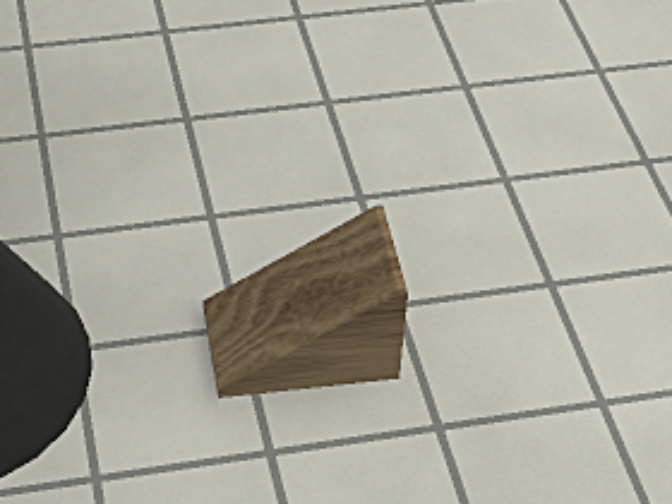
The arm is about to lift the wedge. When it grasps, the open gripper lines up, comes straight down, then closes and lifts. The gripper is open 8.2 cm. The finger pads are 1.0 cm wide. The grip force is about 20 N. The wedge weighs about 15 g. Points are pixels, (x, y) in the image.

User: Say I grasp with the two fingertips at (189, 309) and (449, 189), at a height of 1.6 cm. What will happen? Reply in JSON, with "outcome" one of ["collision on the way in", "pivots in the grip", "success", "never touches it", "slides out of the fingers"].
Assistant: {"outcome": "slides out of the fingers"}
